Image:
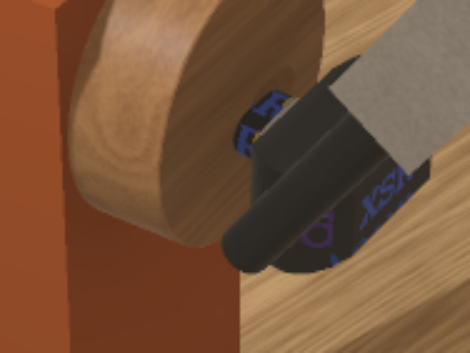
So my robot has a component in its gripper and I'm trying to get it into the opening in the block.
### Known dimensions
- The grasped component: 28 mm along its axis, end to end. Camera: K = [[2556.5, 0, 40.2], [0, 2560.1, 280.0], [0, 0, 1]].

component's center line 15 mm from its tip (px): [328, 154]
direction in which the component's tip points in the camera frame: [-0.78, -0.42, 0.46]
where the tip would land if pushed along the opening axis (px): [253, 119]
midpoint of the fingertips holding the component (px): [334, 171]
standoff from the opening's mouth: 1 mm
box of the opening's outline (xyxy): [248, 65, 293, 131]
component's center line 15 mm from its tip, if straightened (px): [330, 148]
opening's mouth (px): [271, 98]
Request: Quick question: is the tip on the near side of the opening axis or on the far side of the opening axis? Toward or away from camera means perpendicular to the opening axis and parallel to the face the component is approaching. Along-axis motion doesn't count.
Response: near side
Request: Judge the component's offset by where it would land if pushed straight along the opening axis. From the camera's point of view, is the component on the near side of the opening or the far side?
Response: The near side.
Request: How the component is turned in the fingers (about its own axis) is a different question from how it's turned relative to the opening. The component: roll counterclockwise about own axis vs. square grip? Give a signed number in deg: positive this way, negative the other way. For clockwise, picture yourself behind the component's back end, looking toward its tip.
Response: 4
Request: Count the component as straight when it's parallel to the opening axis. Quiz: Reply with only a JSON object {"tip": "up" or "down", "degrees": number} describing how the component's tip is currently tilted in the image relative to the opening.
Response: {"tip": "up", "degrees": 4}
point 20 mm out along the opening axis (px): [370, 135]
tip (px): [256, 120]
